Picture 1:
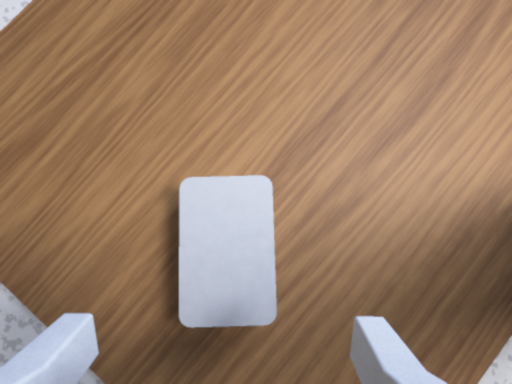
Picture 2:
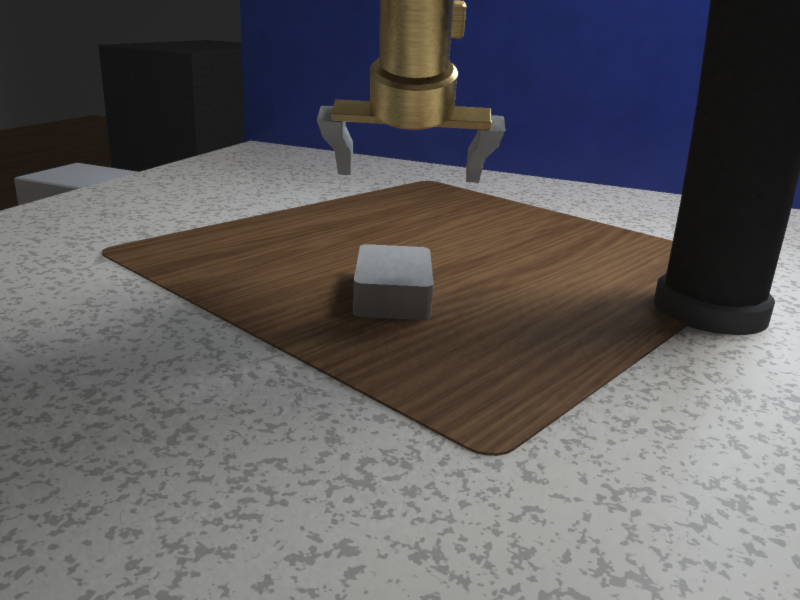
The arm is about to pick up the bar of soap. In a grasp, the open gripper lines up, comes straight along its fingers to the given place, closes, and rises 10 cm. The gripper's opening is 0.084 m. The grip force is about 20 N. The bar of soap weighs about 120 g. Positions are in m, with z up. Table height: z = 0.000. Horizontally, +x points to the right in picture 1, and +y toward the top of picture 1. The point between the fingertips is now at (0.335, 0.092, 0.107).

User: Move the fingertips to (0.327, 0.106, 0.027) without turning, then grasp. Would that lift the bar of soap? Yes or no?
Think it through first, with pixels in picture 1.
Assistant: Open fingertips: (159, 258) and (292, 260)
Their height above the table: 0.027 m
Way in: clear.
The fingers overlap it by 0.003 m from their tips.
Width at the pads: 0.060 m
Once gripped, the pads press on it head-on.
Weight: about 120 g
Center of mass: (229, 246)
The pads can hold that.
Answer: Yes

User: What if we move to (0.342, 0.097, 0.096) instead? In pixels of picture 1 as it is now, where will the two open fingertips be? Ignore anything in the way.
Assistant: (133, 308) and (359, 310)

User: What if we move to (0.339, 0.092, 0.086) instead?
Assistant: (136, 313) and (343, 315)

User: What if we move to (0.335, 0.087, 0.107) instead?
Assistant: (94, 353) and (352, 355)

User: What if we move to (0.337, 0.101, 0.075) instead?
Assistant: (143, 284) and (329, 286)

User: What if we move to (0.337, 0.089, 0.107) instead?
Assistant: (98, 345) and (356, 347)

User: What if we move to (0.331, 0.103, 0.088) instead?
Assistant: (113, 286) and (322, 289)

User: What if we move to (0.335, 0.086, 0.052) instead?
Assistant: (156, 302) and (315, 304)
